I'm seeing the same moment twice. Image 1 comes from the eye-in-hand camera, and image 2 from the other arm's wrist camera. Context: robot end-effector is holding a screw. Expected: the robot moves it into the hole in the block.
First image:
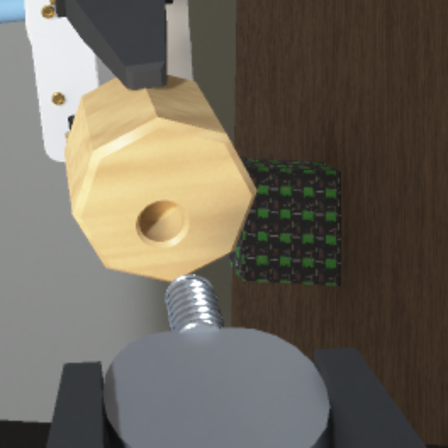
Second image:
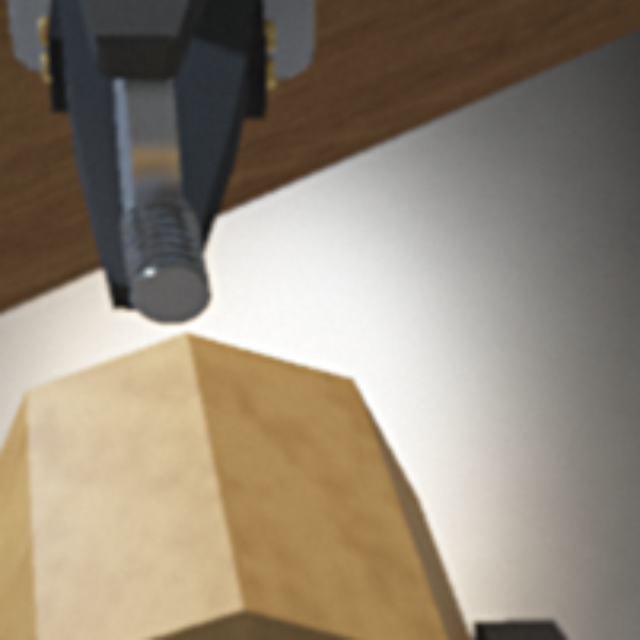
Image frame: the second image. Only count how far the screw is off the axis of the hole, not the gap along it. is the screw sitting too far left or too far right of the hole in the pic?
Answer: too far left

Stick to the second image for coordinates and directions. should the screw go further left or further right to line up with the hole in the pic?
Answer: further right

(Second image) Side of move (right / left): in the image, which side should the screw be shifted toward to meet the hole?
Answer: Right

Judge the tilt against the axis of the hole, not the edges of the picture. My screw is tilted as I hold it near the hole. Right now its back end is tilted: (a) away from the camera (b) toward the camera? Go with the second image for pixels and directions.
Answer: b

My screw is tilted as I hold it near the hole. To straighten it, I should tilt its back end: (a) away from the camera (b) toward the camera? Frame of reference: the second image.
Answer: a
